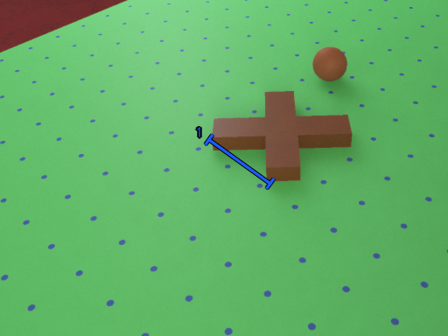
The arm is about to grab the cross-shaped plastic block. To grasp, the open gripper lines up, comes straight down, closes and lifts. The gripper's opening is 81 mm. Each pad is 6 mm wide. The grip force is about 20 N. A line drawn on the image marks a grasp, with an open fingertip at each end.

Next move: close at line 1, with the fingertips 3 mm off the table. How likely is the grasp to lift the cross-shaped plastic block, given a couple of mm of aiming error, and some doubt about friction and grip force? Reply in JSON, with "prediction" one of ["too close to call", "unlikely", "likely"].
{"prediction": "unlikely"}
